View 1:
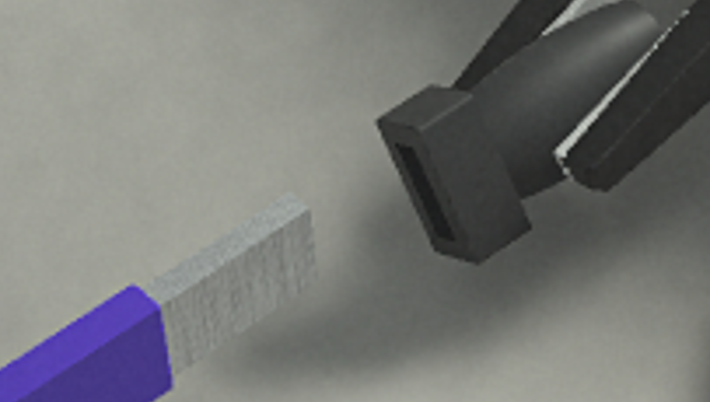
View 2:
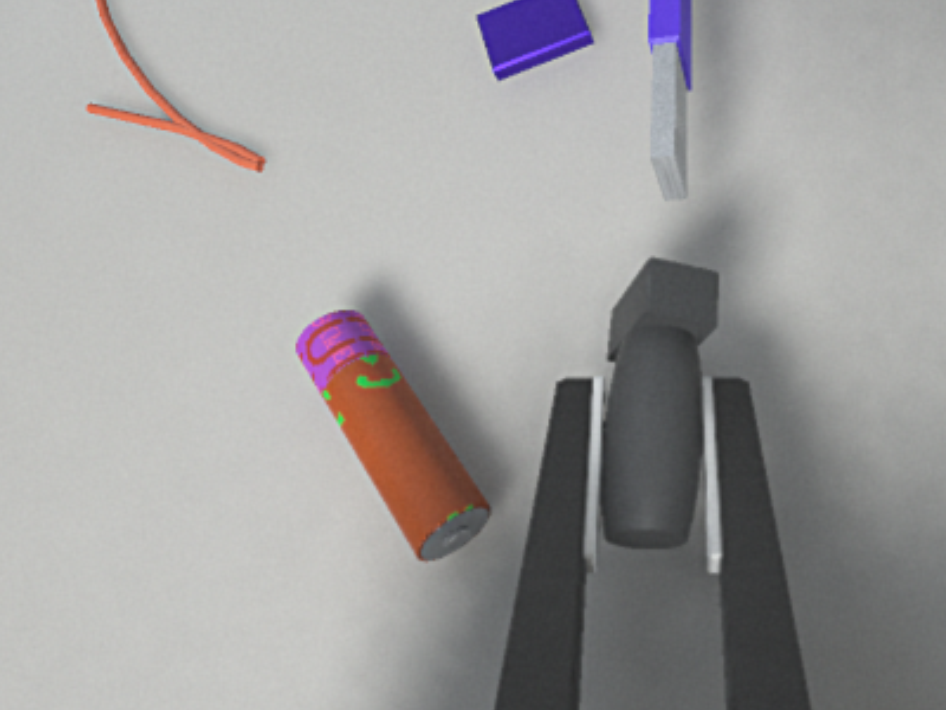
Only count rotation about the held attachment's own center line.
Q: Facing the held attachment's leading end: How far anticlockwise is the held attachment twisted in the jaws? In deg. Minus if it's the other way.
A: +19

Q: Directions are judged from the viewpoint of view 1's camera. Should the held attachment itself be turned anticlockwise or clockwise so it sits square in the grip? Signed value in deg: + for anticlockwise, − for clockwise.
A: -19

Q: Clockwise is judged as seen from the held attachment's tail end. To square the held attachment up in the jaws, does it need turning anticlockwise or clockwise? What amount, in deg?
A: Anticlockwise, 19 degrees

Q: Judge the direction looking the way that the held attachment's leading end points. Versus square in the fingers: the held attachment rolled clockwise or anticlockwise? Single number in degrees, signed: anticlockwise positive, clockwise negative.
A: -19
